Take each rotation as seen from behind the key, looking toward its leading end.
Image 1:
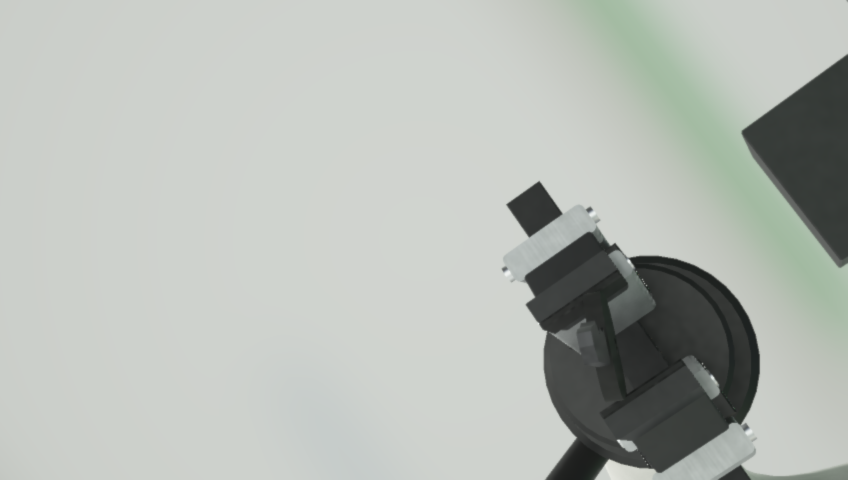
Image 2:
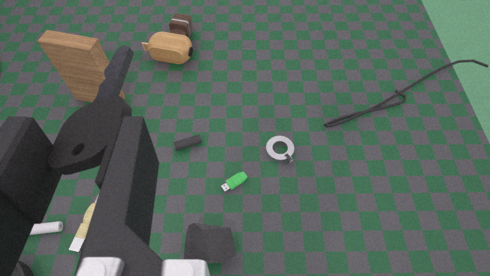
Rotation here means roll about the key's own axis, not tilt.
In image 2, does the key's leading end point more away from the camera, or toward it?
Away
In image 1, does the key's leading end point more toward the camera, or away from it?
Toward
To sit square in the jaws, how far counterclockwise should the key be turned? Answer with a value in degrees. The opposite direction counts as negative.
-23.0
